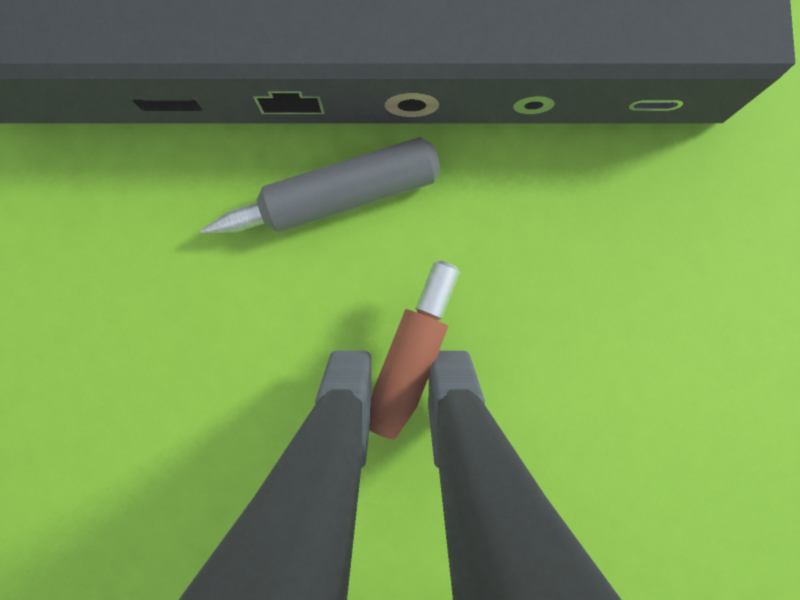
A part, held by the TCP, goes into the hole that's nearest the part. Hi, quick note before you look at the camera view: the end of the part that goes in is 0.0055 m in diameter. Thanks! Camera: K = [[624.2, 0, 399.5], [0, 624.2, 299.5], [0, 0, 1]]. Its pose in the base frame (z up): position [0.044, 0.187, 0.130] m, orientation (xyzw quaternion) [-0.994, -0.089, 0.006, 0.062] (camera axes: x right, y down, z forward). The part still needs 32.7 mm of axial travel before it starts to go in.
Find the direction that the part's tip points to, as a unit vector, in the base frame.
[0.20, 0.98, 0.06]
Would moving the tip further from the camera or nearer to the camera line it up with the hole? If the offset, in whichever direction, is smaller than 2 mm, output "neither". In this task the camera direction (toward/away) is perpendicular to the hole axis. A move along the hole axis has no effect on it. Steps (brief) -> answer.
Tip at (448, 264), hole at (411, 105)
Gap along the axis ≈ 32.7 mm
Pushed straight in, it lands at (446, 101)
Its miss has a component of 2.9 px nearer to the camera
Scale that way ≈ 2.19 px/mm
Offset = 2.9 / 2.19 = 1.3 mm
=> neither
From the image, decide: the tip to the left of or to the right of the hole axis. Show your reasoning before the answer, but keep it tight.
Tip at (448, 264), hole at (411, 105)
Gap along the axis ≈ 32.7 mm
Pushed straight in, it lands at (446, 101)
Its miss has a component of 34.6 px to the right
Scale that way ≈ 5.02 px/mm
Offset = 34.6 / 5.02 = 6.9 mm
=> Right
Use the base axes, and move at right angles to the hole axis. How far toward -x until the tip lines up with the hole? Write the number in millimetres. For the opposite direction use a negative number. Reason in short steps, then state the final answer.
Move to the right ≈ -6.9 mm, along [0.98, 0.18, 0.05]
Move further from the camera ≈ 1.3 mm, along [0.05, 0.01, -1.00]
x: -6.9 × 0.98 + 1.3 × 0.05 = -6.7 mm
=> 6.7
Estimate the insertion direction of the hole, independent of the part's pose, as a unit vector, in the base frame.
[-0.18, 0.98, 0.00]
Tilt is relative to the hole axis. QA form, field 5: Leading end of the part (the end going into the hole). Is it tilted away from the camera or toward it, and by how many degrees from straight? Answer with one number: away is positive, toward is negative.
-3°
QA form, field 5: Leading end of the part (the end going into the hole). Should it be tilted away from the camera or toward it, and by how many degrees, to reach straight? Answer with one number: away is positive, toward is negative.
3°
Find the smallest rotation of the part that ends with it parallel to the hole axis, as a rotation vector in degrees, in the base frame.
[-4, -1, 22]
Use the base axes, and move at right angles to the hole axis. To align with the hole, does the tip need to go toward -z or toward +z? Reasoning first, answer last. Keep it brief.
Move to the right ≈ -6.9 mm, along [0.98, 0.18, 0.05]
Move further from the camera ≈ 1.3 mm, along [0.05, 0.01, -1.00]
z: -6.9 × 0.05 + 1.3 × -1.0 = -1.6 mm
=> -z
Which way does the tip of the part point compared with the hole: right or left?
Right
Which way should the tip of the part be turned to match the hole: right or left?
Left
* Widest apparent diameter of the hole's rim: 29 px
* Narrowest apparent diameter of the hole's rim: 13 px
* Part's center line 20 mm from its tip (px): (409, 361)
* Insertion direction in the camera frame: [0.00, -0.99, 0.12]
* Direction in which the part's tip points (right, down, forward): [0.37, -0.93, 0.05]
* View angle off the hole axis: 66 degrees
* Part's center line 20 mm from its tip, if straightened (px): (449, 369)
